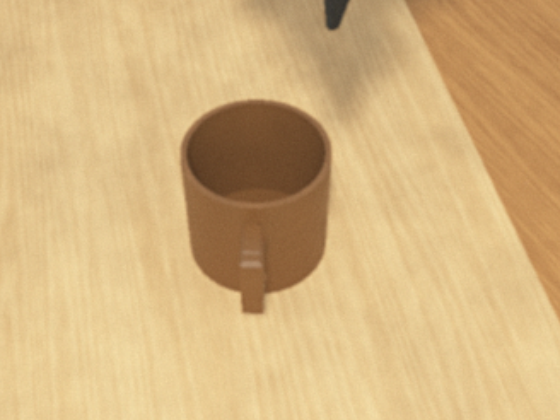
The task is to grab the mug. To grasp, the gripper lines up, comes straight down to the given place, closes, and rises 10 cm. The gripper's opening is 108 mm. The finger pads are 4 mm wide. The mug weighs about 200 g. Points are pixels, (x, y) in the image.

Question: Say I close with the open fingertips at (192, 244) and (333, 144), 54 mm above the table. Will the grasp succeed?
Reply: Yes
